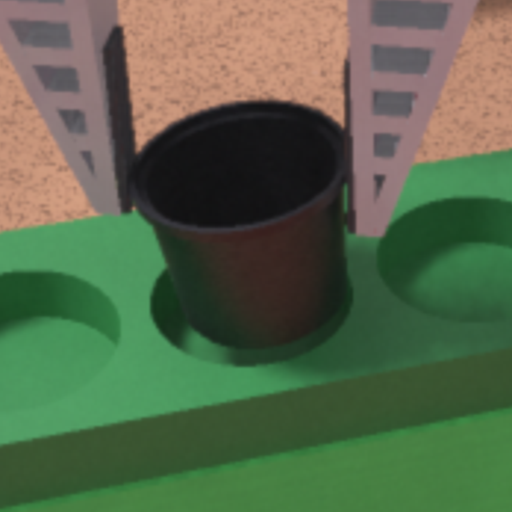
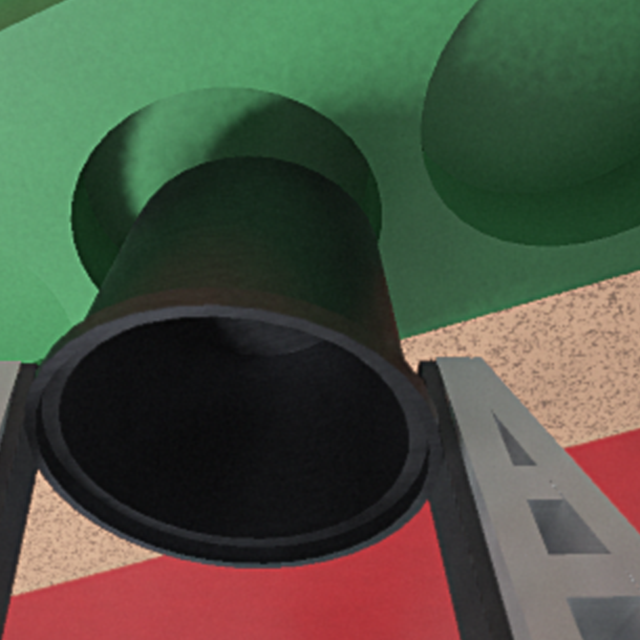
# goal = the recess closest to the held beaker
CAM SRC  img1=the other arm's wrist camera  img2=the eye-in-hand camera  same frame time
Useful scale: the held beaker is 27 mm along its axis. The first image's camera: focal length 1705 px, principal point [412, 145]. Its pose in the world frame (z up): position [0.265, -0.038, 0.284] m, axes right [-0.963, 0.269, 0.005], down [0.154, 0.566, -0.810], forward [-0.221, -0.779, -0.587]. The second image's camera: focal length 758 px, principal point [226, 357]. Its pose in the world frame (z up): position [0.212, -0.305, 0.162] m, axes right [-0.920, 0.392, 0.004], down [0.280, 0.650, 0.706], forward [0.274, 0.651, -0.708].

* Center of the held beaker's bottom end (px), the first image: [265, 293]
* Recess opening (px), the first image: [251, 296]
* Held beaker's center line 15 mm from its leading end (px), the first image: [251, 222]
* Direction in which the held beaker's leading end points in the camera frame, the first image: [0.10, 0.81, 0.57]
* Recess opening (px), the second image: [226, 234]
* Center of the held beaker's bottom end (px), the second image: [253, 267]
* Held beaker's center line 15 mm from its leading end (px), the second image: [241, 362]
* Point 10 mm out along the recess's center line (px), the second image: [226, 292]
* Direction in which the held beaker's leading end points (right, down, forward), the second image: [0.10, -0.70, 0.70]
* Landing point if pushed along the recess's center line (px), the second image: [252, 251]
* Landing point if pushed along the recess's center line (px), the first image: [266, 306]

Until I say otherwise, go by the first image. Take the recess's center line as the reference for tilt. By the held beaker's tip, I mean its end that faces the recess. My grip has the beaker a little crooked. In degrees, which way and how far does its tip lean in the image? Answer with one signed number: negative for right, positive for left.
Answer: -6.0°

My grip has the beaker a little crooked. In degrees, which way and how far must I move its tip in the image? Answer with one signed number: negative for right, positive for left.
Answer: 6.0°

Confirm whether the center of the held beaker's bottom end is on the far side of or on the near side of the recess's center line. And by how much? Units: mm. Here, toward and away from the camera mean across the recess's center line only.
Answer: 3.0 mm to the near side

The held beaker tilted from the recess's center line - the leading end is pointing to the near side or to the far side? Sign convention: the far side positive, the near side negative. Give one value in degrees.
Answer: -1.4

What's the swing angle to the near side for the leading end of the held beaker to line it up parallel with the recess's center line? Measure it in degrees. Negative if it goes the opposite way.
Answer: -1.4

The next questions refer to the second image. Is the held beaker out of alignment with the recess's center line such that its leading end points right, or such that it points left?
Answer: Right

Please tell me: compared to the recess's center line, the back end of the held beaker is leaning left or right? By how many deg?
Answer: 6.2 deg left
